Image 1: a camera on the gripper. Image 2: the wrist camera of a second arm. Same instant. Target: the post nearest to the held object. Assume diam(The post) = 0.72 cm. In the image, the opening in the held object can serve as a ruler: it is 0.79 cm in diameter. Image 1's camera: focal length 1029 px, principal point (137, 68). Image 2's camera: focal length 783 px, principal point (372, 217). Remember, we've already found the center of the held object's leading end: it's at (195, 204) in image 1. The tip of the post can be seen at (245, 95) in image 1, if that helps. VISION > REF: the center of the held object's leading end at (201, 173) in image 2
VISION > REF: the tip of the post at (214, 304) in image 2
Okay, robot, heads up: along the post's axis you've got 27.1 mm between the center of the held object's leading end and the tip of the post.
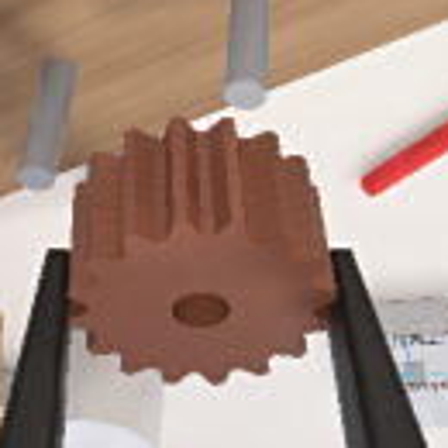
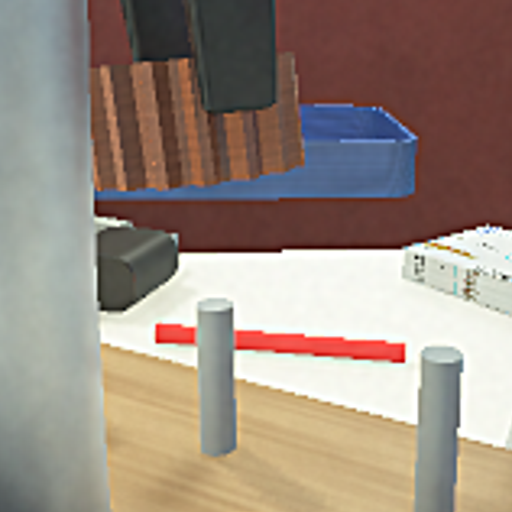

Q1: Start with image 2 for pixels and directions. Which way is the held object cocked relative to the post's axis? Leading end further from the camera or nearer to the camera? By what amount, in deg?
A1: 5° nearer
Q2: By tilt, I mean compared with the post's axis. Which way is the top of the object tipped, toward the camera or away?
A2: away
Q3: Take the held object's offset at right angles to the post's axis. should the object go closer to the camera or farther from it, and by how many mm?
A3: farther from the camera, 7.6 mm
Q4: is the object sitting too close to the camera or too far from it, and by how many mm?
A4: too close to the camera, 7.6 mm
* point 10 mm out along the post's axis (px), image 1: (243, 139)
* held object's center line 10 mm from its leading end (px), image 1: (198, 257)
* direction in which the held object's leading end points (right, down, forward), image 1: [0.00, -0.65, 0.76]
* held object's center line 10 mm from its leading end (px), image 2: (194, 115)
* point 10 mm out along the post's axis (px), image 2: (213, 254)
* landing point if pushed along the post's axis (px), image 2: (206, 319)
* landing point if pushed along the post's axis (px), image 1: (206, 76)
